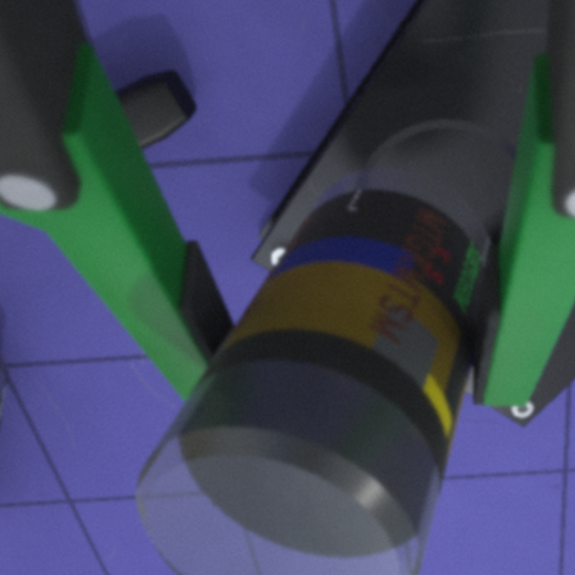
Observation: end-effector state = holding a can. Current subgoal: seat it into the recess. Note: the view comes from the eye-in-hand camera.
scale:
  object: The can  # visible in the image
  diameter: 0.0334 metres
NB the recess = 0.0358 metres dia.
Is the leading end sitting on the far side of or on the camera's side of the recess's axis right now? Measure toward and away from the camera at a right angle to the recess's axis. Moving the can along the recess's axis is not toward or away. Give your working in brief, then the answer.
Leading end at (400, 255), recess at (446, 214)
Gap along the axis ≈ 33.3 mm
Pushed straight in, it lands at (403, 179)
Its miss has a component of 35.6 px towards the camera
Scale that way ≈ 4.58 px/mm
Offset = 35.6 / 4.58 = 7.8 mm
So: Camera's side
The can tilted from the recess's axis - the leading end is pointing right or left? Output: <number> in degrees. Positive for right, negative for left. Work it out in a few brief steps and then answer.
Leading end at (400, 255)
50 mm back along its center line: (317, 446)
If it were straight, that would be at (392, 441)
The difference has a component of 76.6 px left
At about 7.86 px/mm, that's 76.6 / 7.86 = 9.7 mm
Its tail end leans asin(9.7 / 50) = 11° that way, so its leading end points right
So: 11
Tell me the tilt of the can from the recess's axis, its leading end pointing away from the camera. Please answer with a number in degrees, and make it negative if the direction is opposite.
-2
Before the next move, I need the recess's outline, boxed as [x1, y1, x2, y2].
[361, 129, 530, 289]
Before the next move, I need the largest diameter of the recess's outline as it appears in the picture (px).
169
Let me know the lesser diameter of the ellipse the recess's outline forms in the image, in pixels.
158
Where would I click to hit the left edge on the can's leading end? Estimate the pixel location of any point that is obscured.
(319, 248)
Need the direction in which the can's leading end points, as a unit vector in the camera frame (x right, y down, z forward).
[0.18, -0.65, 0.74]
